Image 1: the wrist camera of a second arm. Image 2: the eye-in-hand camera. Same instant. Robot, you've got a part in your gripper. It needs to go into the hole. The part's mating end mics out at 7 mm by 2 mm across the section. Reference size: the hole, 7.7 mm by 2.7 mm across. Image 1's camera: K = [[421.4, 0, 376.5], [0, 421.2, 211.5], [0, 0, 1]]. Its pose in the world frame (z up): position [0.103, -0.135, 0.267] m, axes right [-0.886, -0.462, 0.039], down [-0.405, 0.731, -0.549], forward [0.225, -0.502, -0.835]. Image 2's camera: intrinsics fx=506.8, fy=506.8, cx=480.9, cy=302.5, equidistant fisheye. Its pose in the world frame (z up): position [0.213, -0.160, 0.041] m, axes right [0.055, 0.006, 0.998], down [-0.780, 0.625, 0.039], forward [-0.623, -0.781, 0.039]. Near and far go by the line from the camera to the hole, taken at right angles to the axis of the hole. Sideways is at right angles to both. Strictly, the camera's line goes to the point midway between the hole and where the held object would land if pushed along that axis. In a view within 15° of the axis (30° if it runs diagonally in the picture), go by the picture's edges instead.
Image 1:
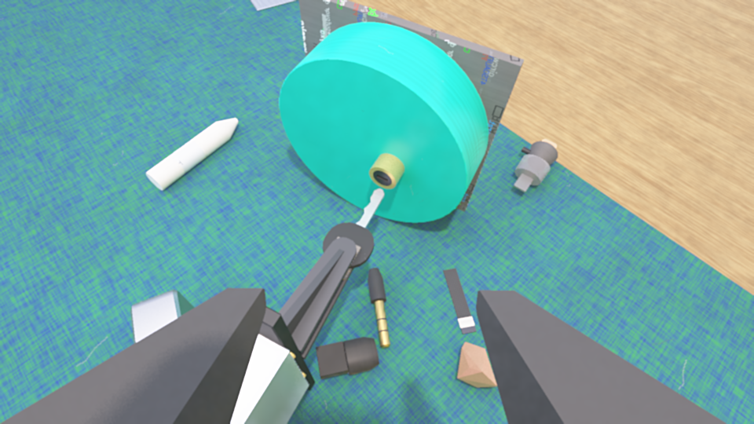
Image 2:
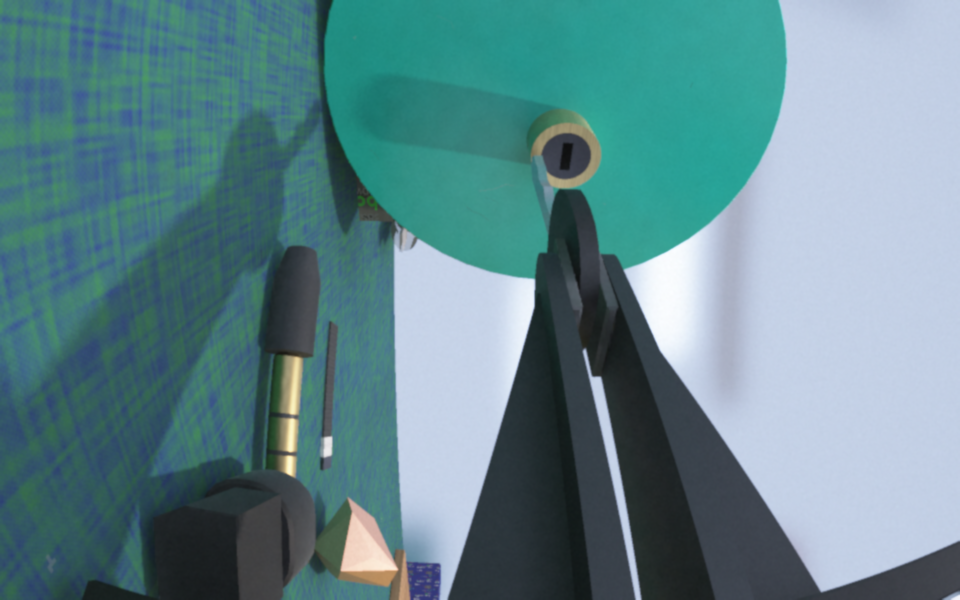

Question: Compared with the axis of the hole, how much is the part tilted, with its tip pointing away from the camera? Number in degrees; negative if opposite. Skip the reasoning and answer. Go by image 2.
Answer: -4
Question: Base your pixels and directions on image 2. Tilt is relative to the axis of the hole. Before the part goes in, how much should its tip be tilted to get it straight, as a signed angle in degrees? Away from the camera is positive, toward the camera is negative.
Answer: +4°
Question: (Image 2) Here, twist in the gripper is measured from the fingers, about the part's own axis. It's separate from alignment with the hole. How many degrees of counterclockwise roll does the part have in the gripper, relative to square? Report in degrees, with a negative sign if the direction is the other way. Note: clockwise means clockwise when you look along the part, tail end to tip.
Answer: 0
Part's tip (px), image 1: [380, 190]
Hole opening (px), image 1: [382, 178]
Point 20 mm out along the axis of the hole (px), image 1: [366, 202]
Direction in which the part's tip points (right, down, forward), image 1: [0.42, -0.72, 0.55]
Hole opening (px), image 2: [566, 156]
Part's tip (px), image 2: [535, 161]
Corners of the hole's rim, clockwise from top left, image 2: [562, 142], [573, 143], [569, 170], [559, 169]
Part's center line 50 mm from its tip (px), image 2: [575, 291]
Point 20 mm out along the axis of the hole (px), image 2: [579, 190]
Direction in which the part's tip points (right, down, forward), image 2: [-0.05, -0.66, 0.75]
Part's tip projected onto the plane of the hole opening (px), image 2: [534, 157]
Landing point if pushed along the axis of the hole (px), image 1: [383, 186]
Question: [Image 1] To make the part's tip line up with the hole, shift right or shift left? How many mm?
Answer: Left, 3 mm
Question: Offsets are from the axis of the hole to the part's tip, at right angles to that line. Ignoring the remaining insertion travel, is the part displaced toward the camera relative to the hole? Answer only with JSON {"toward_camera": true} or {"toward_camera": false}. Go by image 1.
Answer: {"toward_camera": false}
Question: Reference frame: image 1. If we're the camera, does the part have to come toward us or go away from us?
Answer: toward us
